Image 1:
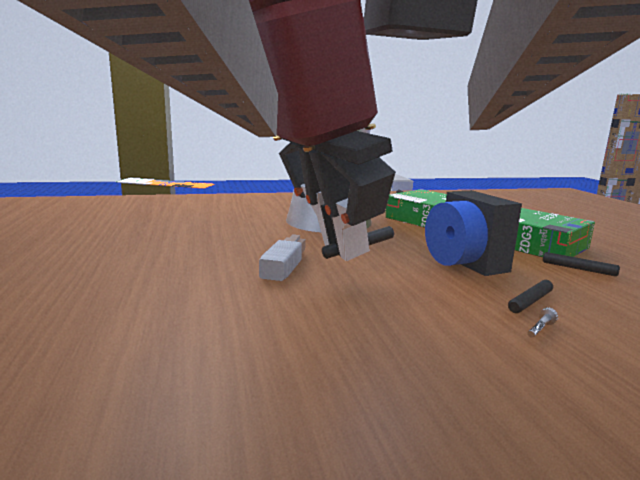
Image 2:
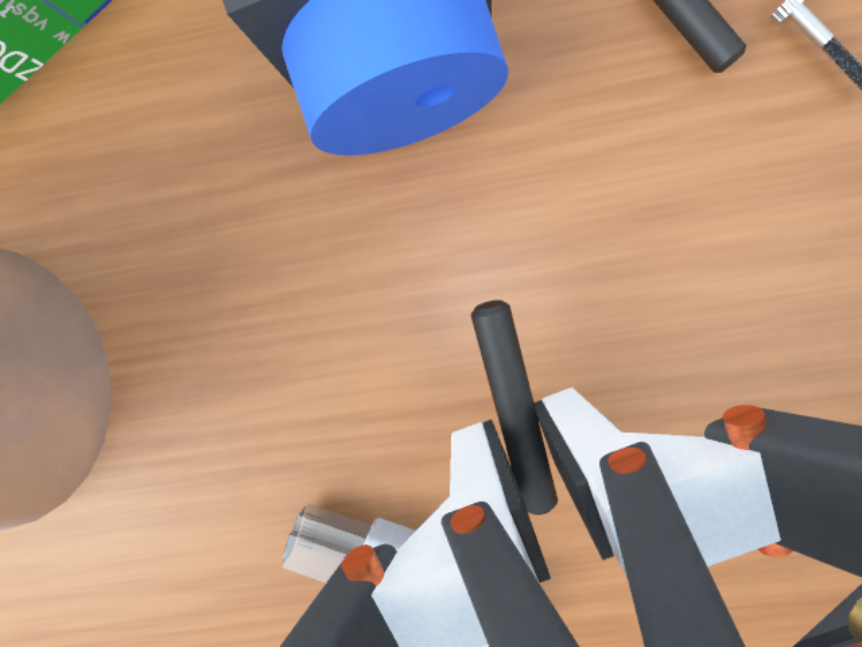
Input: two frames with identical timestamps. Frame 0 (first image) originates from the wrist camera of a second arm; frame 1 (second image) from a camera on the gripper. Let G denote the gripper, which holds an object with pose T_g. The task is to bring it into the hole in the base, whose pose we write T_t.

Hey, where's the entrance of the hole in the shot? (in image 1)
(450, 232)
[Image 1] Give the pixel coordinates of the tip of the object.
(392, 231)
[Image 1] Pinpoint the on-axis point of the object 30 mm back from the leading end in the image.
(339, 248)
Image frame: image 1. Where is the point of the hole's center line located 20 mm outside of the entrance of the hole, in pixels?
(420, 235)
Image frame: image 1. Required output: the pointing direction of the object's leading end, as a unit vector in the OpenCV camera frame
[0.92, -0.28, 0.26]
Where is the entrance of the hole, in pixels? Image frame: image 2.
(435, 96)
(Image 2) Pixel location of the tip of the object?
(488, 304)
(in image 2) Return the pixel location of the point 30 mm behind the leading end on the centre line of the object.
(529, 462)
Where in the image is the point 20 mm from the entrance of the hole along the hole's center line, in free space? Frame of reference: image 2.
(473, 208)
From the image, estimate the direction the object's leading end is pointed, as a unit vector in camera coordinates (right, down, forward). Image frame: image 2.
[-0.27, -0.93, -0.24]
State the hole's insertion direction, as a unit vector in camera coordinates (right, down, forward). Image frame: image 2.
[-0.32, -0.95, -0.01]
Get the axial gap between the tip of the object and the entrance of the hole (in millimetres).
36 mm
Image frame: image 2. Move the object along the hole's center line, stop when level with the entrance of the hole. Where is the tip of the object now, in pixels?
(418, 95)
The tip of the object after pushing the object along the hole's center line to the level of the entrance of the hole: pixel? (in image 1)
(447, 226)
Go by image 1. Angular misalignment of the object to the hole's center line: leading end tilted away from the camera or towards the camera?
Towards
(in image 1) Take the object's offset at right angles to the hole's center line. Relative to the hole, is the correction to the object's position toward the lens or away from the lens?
Toward the lens
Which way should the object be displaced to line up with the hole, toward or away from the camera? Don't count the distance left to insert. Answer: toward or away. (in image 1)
toward
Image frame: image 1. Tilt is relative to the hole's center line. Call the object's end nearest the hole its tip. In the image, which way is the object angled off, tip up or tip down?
Tip up
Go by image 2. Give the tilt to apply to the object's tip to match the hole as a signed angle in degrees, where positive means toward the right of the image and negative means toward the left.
-4°
